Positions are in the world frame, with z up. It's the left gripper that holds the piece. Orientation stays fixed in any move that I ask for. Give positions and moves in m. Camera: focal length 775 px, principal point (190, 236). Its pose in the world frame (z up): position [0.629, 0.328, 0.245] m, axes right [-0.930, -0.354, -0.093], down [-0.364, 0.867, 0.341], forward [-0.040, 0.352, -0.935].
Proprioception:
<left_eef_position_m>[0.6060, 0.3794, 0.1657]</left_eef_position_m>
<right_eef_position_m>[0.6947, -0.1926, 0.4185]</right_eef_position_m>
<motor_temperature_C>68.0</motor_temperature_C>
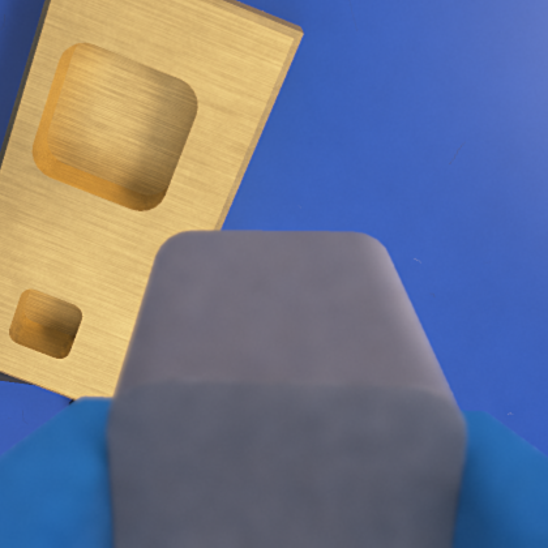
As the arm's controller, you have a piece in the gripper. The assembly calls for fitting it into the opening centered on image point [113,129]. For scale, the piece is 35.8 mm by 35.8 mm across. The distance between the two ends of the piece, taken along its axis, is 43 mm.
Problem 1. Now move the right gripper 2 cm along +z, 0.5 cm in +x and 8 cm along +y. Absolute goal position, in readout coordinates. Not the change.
[0.6997, -0.1126, 0.4385]
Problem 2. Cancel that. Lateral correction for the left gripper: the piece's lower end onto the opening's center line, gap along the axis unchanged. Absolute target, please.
[0.6490, 0.3818, 0.1657]
